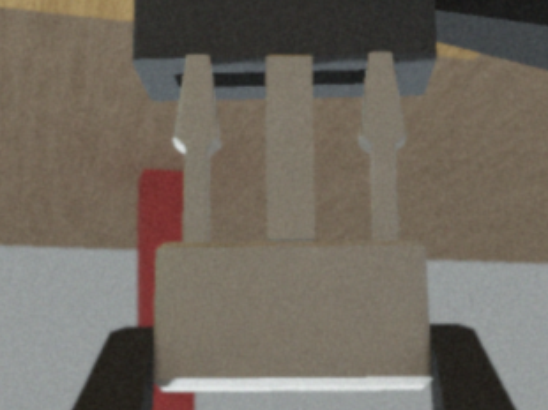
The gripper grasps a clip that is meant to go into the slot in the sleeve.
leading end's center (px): (289, 60)
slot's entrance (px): (285, 78)
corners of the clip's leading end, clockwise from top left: (185, 54), (392, 52), (388, 66), (189, 69)
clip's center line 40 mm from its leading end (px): (291, 322)
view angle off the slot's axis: 67.1 deg
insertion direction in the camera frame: [-0.01, -0.98, 0.18]
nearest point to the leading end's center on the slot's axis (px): (285, 80)
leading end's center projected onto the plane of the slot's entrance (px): (289, 59)
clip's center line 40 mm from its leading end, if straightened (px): (291, 324)
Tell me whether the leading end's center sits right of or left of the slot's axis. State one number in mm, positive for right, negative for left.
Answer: 0.6
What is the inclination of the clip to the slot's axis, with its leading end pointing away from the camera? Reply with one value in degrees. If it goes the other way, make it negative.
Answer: 2.5
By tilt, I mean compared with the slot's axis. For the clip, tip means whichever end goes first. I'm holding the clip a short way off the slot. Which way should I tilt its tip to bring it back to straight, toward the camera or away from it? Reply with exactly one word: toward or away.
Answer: toward
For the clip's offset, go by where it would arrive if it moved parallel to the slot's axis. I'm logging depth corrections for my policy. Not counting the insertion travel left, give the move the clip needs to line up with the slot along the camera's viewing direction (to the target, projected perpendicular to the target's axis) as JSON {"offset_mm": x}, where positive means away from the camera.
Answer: {"offset_mm": 7.4}
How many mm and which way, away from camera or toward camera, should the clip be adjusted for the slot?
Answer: 7.4 mm away from the camera.
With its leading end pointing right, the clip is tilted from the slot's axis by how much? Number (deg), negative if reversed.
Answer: 0.0
